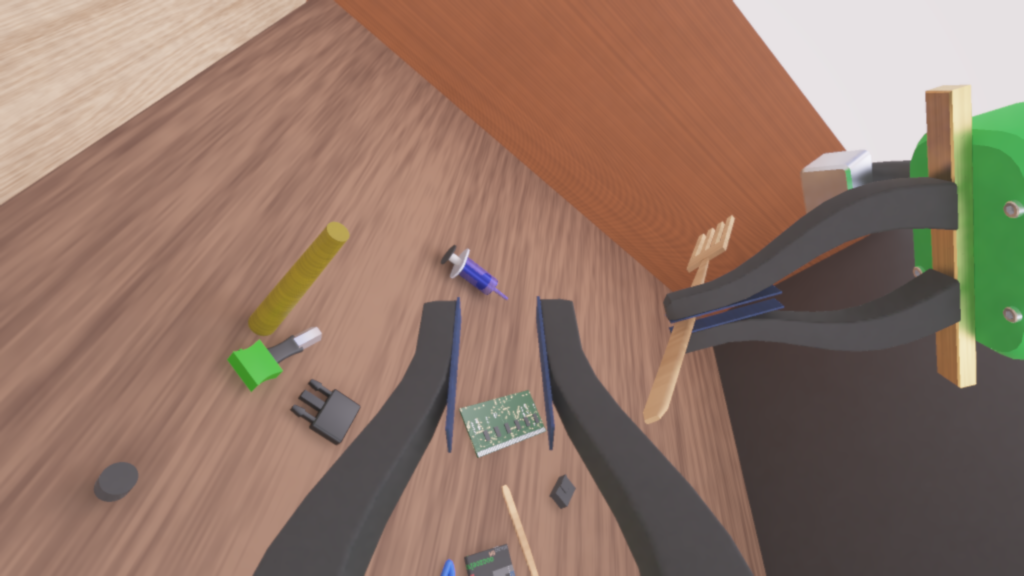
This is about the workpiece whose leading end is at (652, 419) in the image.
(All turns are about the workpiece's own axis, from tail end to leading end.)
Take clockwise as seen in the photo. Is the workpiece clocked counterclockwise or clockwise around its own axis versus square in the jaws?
Counterclockwise
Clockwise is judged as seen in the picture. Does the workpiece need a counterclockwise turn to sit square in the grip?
No
